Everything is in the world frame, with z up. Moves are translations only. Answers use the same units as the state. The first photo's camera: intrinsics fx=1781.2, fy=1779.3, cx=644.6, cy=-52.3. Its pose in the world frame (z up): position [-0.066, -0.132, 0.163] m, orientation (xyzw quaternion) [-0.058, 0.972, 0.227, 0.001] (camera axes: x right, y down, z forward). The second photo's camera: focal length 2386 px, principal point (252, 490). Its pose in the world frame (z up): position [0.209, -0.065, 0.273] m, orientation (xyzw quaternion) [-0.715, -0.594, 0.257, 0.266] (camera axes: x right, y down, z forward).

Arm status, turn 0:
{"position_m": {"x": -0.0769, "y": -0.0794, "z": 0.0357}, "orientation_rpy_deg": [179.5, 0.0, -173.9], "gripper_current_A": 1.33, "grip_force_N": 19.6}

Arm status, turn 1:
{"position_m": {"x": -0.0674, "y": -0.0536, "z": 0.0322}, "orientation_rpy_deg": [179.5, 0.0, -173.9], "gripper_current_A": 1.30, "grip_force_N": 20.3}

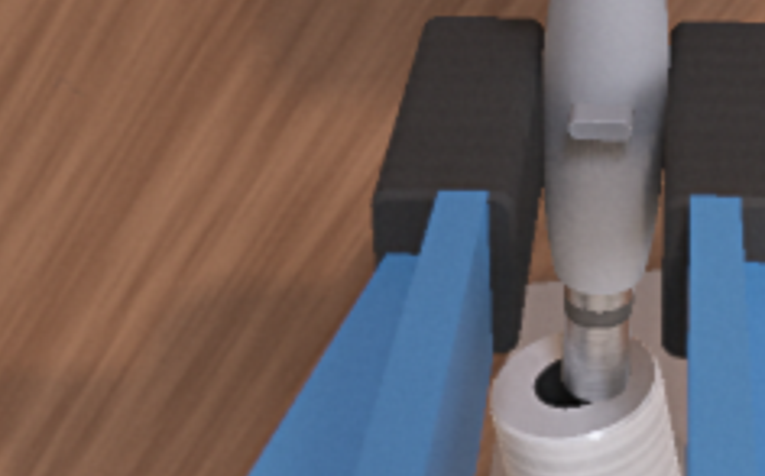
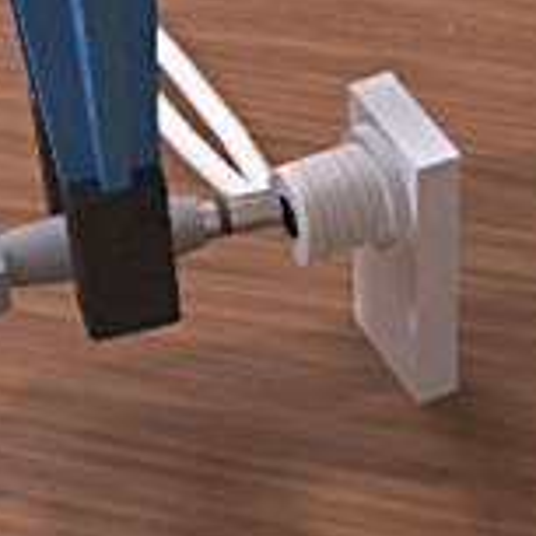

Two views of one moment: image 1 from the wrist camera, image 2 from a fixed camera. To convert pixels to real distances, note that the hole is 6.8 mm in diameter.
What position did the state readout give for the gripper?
{"x": -0.0674, "y": -0.0536, "z": 0.0322}

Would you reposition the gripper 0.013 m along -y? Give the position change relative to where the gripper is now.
{"x": 0.0000, "y": -0.0130, "z": 0.0000}

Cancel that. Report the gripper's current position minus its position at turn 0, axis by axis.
{"x": 0.0095, "y": 0.0258, "z": -0.0035}
